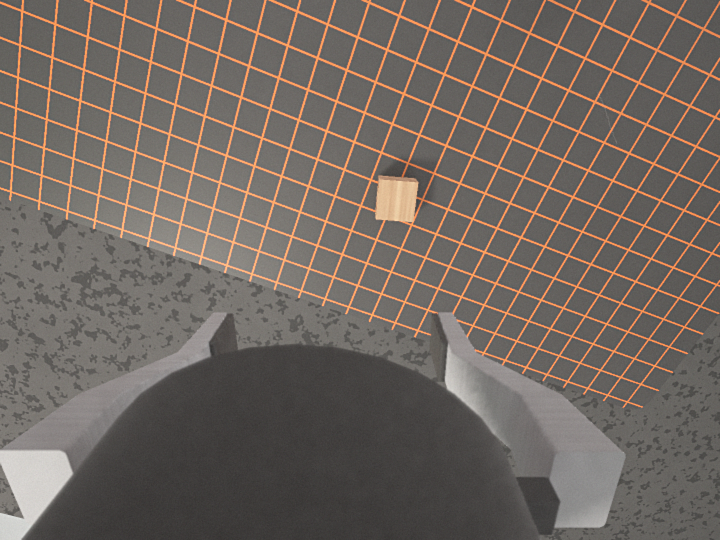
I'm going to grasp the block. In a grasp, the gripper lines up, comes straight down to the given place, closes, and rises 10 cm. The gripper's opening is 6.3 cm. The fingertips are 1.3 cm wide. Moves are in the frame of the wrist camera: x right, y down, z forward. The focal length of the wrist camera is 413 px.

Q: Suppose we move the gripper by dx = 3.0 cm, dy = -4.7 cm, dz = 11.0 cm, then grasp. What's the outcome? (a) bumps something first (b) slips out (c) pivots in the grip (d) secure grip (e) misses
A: d

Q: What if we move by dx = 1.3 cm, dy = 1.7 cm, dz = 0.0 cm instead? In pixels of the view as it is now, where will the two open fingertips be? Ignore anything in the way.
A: (276, 384) and (471, 384)

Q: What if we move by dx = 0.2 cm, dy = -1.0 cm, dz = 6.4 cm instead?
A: (280, 289) and (411, 289)
